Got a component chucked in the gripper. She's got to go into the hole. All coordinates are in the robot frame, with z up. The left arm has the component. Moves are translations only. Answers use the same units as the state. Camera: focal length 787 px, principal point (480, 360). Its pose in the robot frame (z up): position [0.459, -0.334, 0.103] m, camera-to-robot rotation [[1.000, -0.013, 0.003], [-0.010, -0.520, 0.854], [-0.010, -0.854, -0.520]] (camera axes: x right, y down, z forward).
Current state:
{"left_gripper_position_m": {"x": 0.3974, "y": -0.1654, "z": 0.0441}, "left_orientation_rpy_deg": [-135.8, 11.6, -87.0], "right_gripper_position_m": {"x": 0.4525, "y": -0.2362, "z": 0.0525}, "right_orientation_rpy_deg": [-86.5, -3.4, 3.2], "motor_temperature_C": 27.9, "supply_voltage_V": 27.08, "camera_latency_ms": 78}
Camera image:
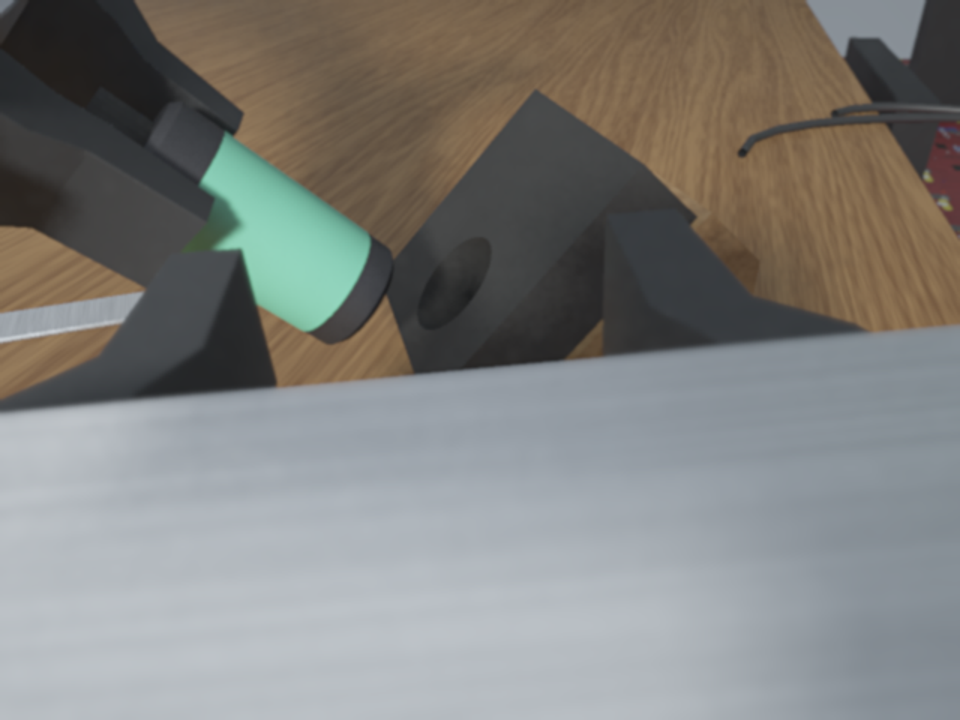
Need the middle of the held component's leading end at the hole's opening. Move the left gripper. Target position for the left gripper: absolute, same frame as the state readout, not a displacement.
{"x": 0.4198, "y": -0.1477, "z": 0.0397}
